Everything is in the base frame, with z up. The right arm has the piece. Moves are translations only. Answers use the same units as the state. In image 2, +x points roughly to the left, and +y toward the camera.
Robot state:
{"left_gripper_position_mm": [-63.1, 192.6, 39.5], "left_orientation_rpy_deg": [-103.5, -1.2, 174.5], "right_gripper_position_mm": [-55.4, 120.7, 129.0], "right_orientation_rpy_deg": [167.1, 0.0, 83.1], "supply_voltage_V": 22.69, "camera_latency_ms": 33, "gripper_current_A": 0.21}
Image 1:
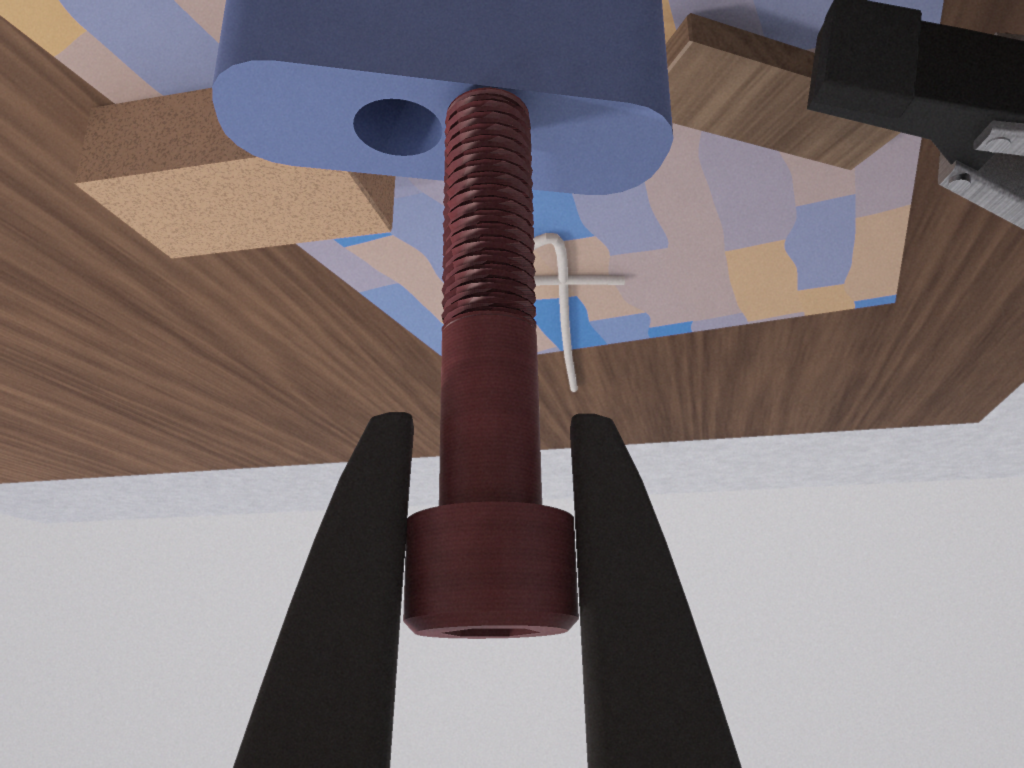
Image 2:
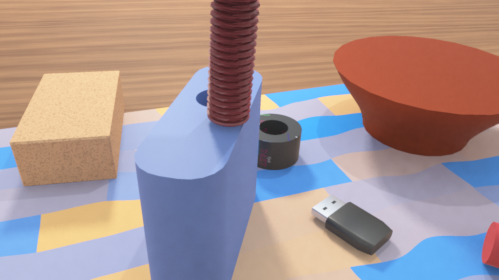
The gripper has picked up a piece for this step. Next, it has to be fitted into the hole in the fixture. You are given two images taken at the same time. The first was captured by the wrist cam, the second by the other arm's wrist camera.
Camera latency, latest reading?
33 ms
